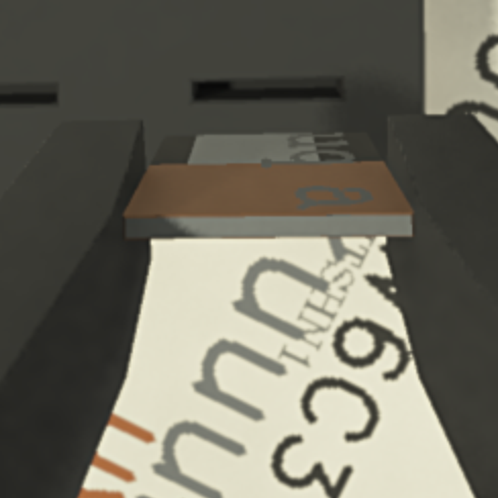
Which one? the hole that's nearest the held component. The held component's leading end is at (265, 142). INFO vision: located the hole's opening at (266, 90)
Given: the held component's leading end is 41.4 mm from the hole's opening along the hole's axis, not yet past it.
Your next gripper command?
It's lined up and straight, so guide it straight in.
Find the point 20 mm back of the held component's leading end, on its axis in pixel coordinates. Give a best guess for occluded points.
(266, 187)
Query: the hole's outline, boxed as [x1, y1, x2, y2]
[191, 78, 342, 101]
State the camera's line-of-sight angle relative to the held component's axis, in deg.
12
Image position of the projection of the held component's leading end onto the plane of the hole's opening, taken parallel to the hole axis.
(263, 88)
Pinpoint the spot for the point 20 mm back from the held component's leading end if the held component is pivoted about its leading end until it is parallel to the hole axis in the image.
(266, 187)
